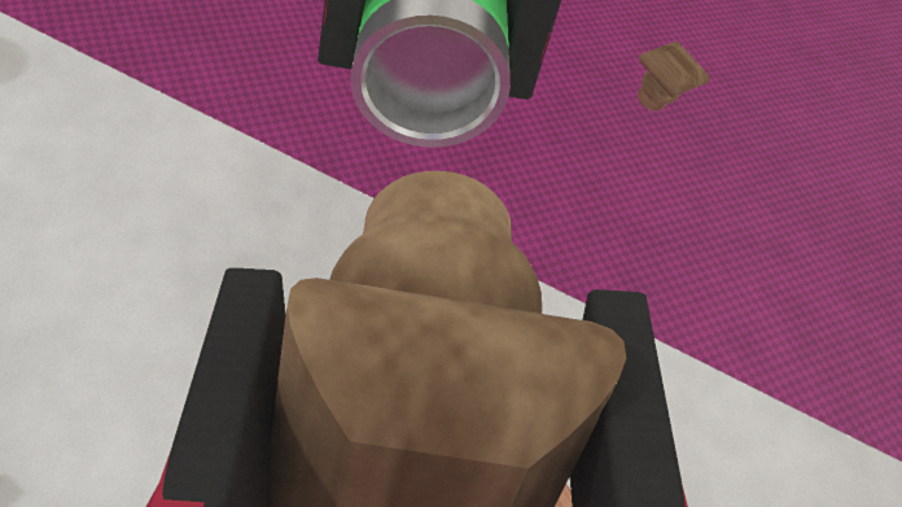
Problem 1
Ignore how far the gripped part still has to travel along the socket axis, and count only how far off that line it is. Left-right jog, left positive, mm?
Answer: 2.2 mm
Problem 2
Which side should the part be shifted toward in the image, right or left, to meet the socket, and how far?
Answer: Left, 2.2 mm
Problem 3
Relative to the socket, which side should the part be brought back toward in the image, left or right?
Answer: Left
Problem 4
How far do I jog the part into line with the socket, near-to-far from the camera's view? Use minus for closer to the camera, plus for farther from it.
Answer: -3.1 mm
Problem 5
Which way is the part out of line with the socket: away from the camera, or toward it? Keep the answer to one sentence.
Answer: It is out of line away from the camera.
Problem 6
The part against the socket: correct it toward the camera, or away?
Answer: toward the camera
